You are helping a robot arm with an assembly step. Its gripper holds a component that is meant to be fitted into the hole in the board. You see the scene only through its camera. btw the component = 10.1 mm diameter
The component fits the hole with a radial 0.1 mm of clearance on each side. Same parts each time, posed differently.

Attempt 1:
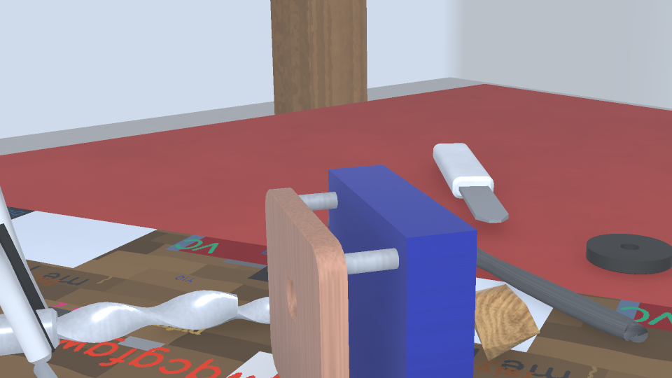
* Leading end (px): (236, 305)
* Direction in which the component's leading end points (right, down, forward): [0.96, -0.09, 0.26]

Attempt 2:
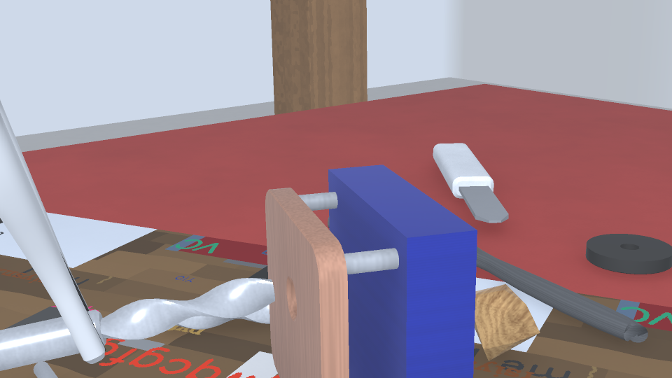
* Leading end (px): (273, 290)
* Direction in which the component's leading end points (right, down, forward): [0.97, -0.20, 0.15]

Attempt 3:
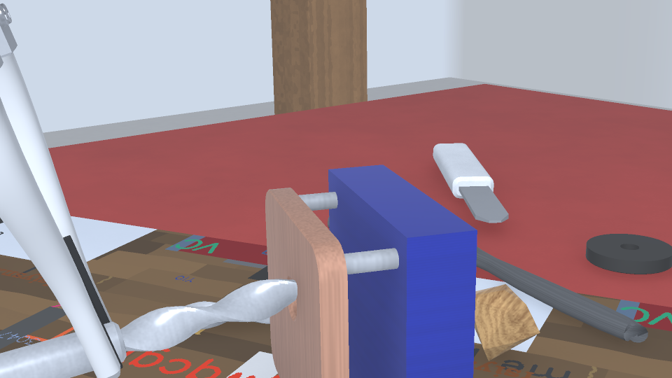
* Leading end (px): (293, 290)
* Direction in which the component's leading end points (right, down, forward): [0.91, -0.23, 0.34]

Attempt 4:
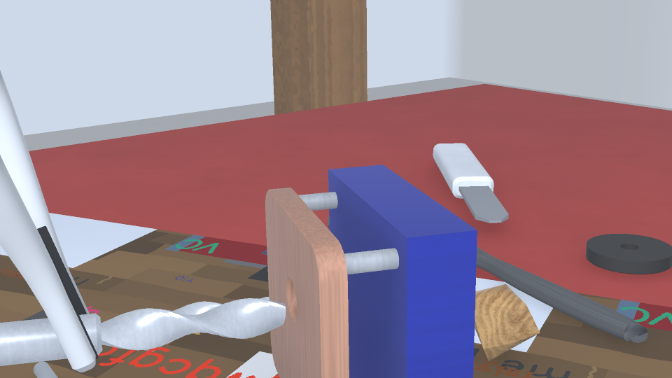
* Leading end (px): (282, 314)
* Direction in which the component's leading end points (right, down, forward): [0.96, -0.06, 0.26]

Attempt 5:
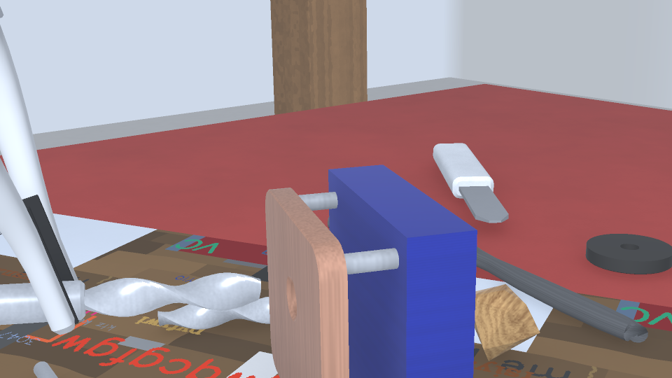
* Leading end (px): (258, 289)
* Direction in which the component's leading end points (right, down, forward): [0.97, -0.03, 0.25]

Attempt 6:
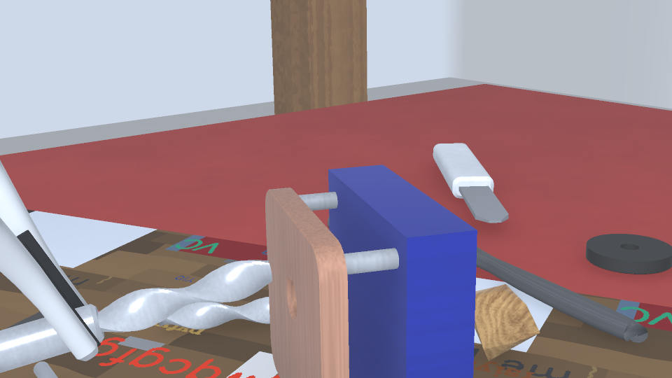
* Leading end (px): (269, 271)
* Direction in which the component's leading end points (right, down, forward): [0.94, -0.27, 0.21]

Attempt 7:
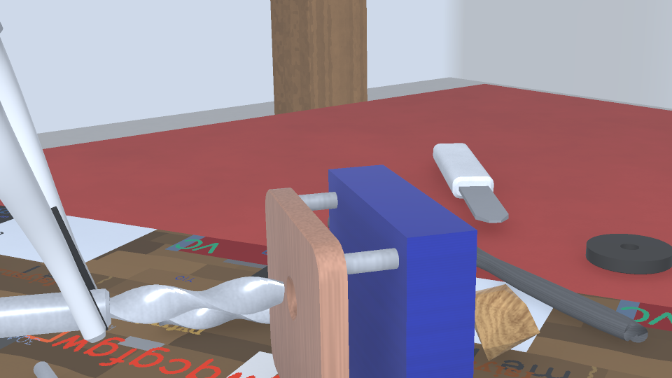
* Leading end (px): (281, 292)
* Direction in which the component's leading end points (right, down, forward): [0.97, -0.06, 0.24]

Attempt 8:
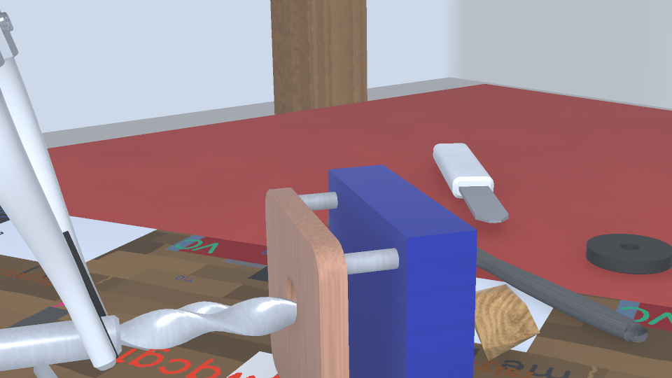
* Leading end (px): (293, 312)
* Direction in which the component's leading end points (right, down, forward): [0.96, -0.09, 0.26]
